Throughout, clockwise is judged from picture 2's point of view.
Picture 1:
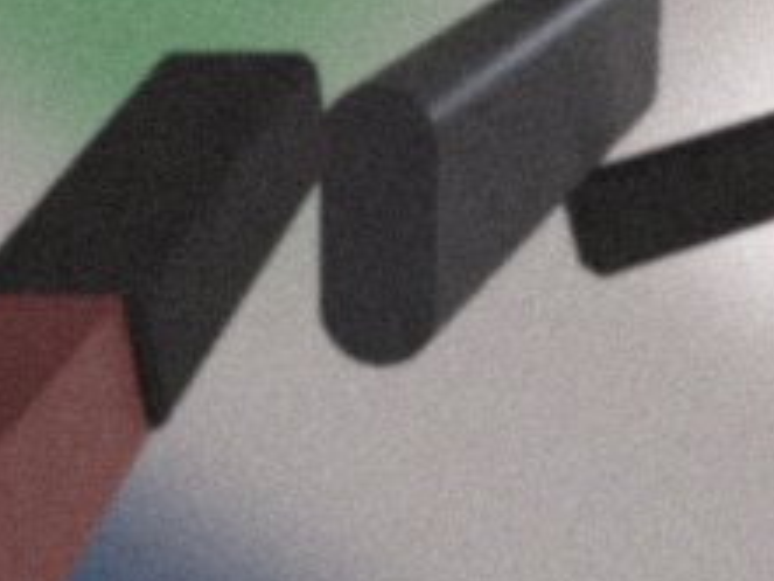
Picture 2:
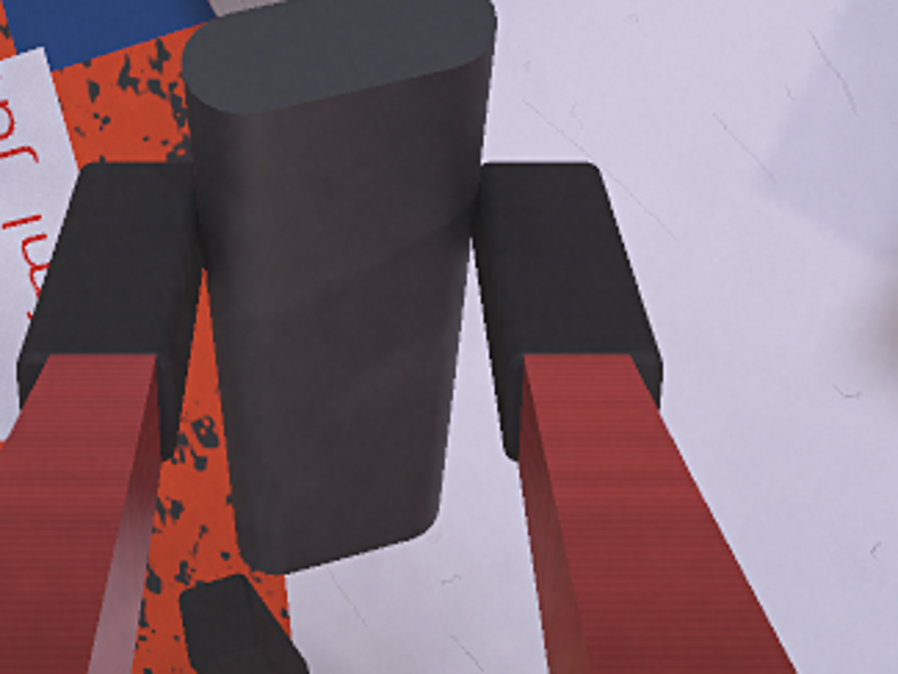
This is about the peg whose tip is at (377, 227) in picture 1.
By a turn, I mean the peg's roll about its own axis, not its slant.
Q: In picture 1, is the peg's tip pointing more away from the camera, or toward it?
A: toward
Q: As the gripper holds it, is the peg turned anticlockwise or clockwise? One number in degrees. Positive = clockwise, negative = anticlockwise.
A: -17
